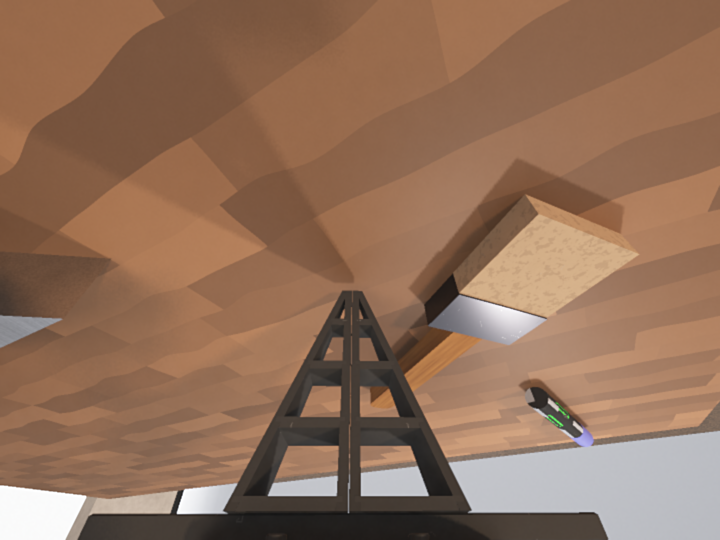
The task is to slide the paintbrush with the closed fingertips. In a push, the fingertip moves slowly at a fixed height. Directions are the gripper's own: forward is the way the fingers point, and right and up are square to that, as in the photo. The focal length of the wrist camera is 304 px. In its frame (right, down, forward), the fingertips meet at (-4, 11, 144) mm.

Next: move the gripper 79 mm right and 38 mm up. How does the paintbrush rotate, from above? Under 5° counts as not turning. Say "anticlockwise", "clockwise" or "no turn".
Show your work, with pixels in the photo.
The push goes from (352, 294) to (557, 235).
In the photo, it goes mostly right.
The center of mass is at (466, 325).
The push's line passes above the center of mass.
Pushing right, above the center of mass, turns it clockwise.
Answer: clockwise
